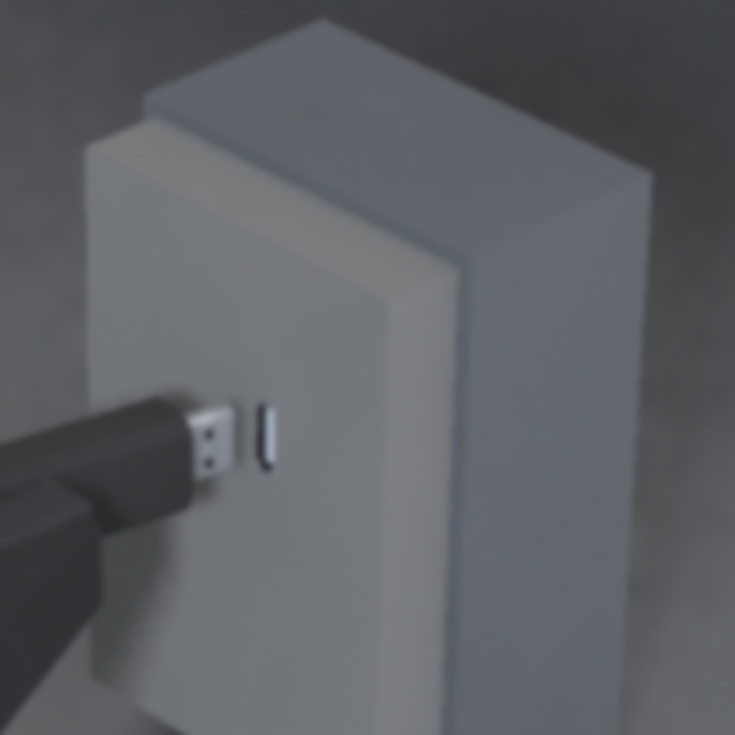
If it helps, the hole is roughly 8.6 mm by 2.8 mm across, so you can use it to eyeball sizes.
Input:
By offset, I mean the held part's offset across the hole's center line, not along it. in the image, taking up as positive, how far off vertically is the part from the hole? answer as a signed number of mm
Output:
+2.0 mm
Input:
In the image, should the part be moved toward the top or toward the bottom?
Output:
Bottom
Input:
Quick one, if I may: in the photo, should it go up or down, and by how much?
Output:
Down, 2.0 mm
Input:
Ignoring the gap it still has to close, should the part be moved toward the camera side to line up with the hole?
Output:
Yes
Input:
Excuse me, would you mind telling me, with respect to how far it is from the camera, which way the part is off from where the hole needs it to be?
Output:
Too far from the camera
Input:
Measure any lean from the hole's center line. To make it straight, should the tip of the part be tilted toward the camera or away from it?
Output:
The tip should be tilted 9° away from the camera.
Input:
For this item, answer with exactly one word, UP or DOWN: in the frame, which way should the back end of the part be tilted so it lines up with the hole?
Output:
DOWN
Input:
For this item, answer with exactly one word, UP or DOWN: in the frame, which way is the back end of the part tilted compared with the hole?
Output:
UP
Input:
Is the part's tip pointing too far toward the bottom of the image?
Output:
Yes
